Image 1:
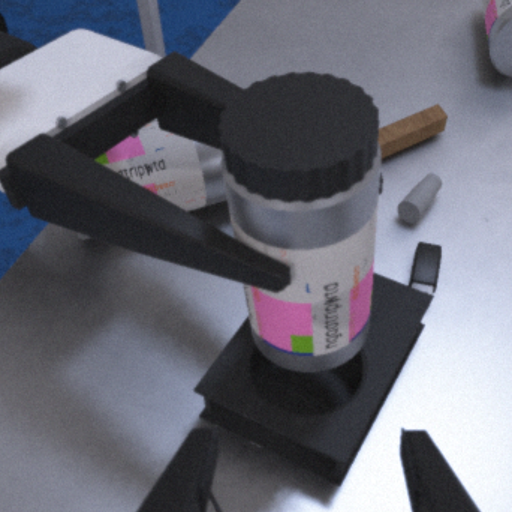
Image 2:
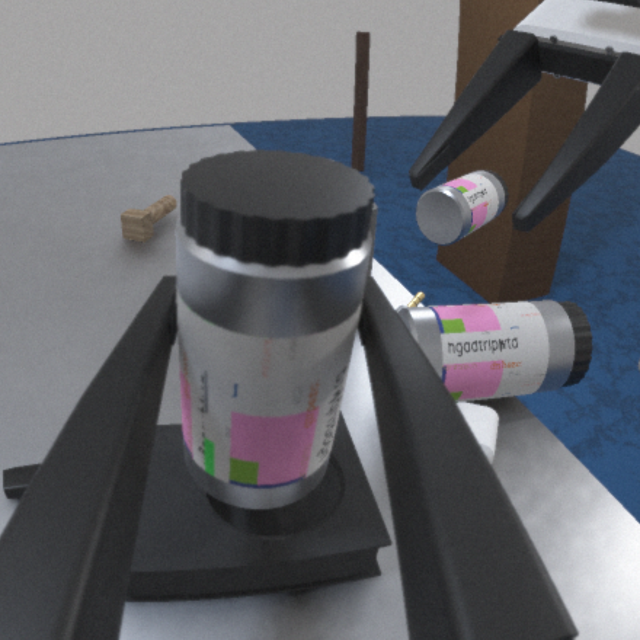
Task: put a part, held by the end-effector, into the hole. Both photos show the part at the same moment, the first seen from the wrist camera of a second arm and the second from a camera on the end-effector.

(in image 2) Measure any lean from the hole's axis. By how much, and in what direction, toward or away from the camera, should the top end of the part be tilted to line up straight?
3° away from the camera

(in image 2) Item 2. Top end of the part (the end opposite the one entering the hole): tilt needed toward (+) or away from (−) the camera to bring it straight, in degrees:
-3°

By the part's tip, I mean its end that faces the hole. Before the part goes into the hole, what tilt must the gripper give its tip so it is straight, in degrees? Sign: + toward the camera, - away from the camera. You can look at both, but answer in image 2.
+3°

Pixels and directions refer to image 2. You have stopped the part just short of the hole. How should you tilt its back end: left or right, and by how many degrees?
Left, 3°

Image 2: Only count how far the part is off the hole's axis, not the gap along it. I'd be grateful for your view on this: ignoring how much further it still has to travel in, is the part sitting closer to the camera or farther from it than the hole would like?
closer

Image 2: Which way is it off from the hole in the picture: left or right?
Left

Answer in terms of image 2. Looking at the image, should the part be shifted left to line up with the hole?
No

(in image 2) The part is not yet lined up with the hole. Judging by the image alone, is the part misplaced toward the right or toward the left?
Toward the left
